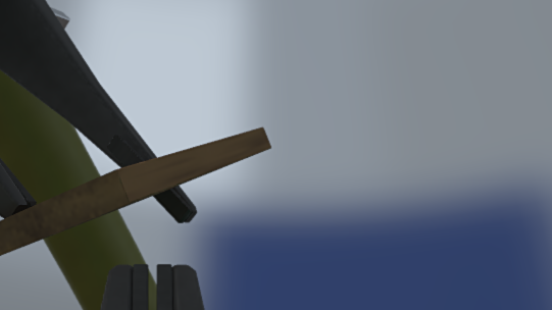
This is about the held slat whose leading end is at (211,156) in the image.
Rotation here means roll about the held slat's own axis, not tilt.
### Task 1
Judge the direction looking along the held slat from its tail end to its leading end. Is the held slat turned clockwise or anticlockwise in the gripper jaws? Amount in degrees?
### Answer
Clockwise, 14°
